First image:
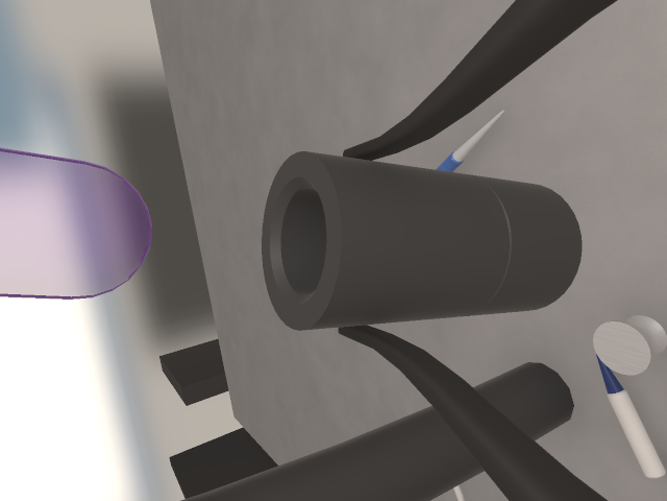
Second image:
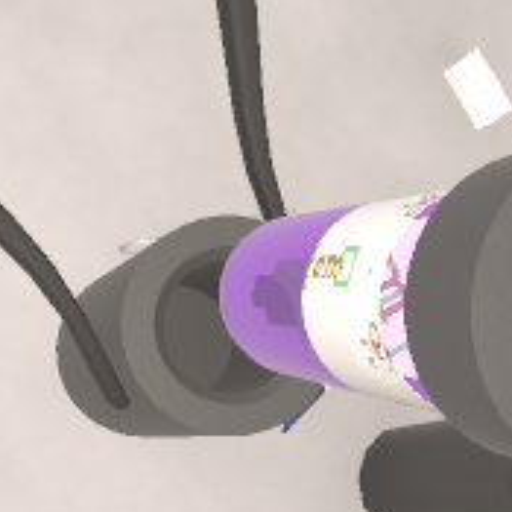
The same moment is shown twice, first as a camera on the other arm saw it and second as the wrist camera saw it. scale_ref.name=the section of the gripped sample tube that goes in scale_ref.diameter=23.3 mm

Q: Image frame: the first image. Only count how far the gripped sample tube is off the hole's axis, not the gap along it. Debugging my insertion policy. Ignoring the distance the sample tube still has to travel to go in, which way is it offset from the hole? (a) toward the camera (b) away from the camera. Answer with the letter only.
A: a

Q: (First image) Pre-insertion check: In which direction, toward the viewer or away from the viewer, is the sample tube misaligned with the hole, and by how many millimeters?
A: Toward the viewer, 2.6 mm

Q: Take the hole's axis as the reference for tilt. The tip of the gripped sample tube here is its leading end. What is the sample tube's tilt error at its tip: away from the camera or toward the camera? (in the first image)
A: The tip is off by 5° toward the camera.

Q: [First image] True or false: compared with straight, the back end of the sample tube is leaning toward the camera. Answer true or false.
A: false

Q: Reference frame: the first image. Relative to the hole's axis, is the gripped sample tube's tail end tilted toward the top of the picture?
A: yes

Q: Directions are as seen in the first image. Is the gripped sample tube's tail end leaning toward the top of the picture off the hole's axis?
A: yes

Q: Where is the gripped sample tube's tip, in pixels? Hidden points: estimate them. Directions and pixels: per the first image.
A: (150, 237)

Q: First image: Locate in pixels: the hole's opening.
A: (294, 241)

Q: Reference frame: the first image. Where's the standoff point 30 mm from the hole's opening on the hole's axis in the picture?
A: (148, 237)

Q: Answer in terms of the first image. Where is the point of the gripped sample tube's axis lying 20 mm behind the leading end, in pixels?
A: (17, 224)

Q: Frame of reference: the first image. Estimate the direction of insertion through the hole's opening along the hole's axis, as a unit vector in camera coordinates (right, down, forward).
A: [0.86, 0.01, 0.51]

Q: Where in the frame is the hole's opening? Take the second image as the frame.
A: (234, 325)

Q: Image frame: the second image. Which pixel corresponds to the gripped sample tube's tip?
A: (279, 294)

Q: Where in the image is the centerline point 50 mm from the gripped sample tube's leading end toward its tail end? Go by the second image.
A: (396, 299)

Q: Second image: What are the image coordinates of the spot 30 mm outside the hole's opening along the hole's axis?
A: (287, 309)

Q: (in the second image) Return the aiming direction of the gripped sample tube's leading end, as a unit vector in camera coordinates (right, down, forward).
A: [-0.42, -0.03, 0.91]

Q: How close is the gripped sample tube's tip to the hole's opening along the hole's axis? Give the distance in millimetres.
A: 30.0 mm

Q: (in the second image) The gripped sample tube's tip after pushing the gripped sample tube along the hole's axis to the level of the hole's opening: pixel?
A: (228, 311)

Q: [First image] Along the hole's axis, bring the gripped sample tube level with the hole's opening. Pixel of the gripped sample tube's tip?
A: (300, 241)
